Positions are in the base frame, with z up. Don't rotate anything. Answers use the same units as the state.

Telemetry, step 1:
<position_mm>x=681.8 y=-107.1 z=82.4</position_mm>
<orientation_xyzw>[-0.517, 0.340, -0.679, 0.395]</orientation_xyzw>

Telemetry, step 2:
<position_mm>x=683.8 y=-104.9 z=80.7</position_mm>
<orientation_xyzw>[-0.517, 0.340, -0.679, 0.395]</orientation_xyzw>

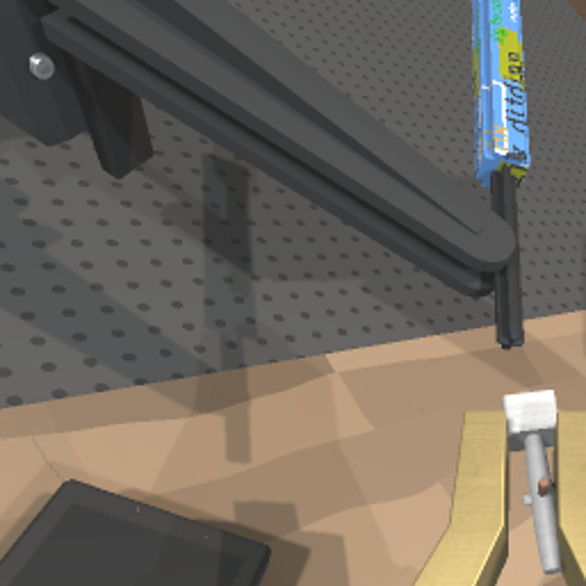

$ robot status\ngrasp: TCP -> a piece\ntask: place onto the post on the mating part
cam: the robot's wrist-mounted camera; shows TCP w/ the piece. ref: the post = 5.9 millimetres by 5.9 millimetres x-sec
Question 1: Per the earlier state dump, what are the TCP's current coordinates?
x=683.8 y=-104.9 z=80.7

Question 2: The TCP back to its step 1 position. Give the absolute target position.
x=681.8 y=-107.1 z=82.4

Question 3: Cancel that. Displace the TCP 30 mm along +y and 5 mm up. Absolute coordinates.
x=683.8 y=-74.9 z=85.7
